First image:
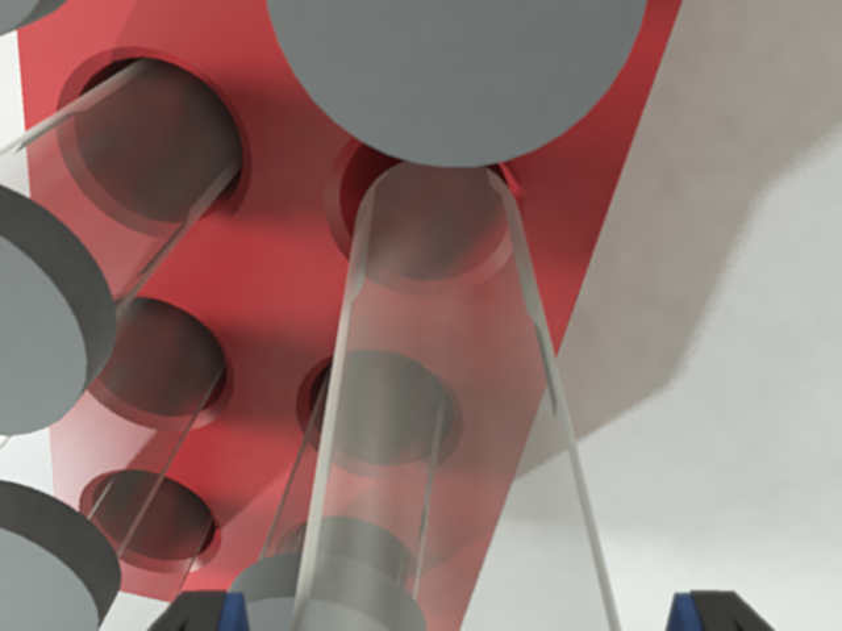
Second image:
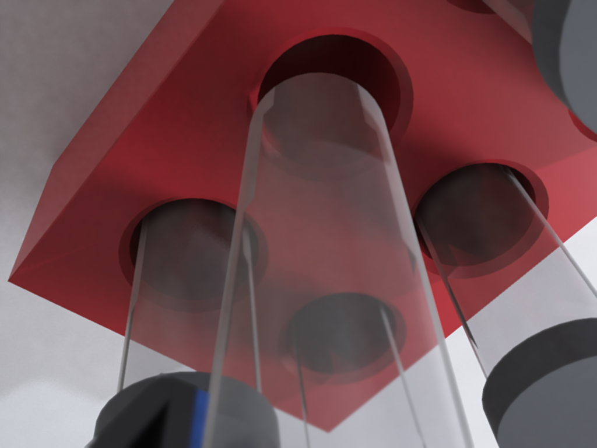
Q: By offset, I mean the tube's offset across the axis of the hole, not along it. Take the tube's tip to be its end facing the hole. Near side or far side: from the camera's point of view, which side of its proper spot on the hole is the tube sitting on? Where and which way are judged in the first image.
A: Near side

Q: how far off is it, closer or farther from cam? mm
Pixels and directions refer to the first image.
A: closer, 2.6 mm

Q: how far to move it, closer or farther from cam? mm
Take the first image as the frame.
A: farther, 2.6 mm

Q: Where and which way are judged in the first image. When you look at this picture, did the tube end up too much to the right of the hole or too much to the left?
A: right

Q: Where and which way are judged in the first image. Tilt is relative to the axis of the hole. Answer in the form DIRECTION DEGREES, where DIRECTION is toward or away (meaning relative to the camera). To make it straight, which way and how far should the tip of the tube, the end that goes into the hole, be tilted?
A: toward 2

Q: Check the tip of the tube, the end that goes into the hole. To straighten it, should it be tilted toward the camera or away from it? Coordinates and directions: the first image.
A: Toward the camera

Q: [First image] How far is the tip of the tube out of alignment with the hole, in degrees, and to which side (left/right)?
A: 7 degrees, left
